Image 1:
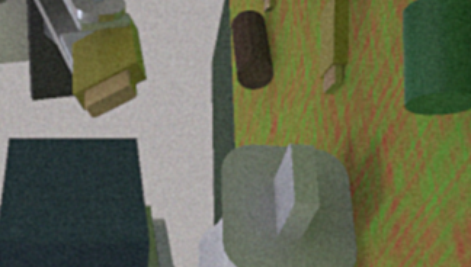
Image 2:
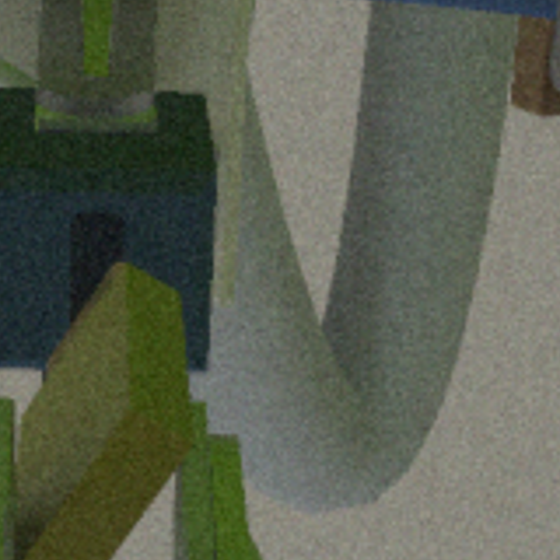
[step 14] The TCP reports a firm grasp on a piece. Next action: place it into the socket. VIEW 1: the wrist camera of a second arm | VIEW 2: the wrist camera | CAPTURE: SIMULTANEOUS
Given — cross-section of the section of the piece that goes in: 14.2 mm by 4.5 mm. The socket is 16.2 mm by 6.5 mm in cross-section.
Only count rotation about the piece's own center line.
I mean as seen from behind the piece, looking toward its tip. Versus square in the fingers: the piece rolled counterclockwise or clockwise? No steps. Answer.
Clockwise
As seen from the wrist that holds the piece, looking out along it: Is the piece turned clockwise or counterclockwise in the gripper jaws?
Clockwise
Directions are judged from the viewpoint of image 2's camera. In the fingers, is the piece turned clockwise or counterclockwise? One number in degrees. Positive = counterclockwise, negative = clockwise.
-30.7
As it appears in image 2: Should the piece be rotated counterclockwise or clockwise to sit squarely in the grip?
Counterclockwise
